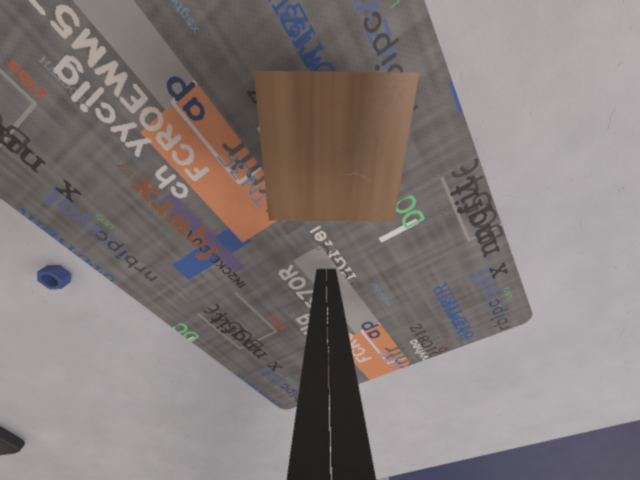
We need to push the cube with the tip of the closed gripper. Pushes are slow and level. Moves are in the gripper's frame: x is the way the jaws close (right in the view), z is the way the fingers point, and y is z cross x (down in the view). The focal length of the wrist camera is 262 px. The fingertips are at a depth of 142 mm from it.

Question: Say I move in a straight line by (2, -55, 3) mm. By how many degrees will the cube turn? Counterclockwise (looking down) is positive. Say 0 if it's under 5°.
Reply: 0

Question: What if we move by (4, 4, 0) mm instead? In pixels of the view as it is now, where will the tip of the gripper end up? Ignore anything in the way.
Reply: (332, 279)

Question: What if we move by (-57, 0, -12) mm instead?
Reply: (213, 291)
